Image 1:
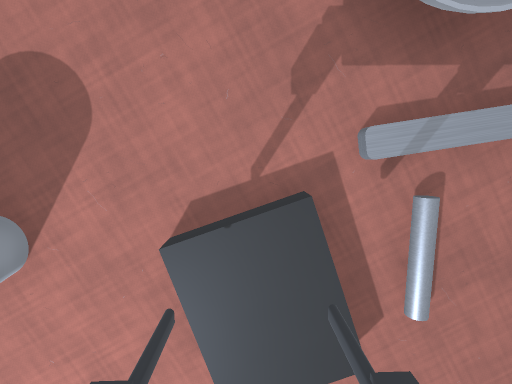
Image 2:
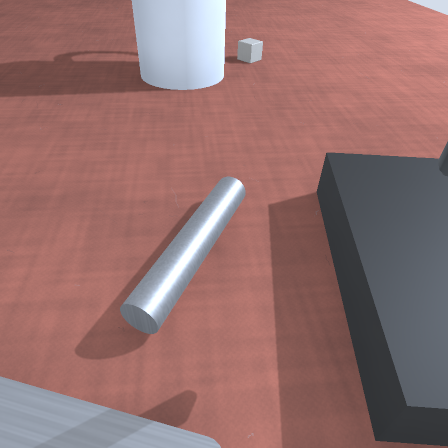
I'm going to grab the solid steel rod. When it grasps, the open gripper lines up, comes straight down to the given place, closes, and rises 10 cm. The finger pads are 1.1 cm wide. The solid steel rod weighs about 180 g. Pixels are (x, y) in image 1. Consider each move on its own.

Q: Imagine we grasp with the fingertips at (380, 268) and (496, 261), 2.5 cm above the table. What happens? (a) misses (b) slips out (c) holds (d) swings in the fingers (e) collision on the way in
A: a

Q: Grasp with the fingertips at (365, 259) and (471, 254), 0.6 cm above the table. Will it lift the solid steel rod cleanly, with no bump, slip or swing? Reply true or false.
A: true

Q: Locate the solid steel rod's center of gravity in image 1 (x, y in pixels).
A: (421, 257)
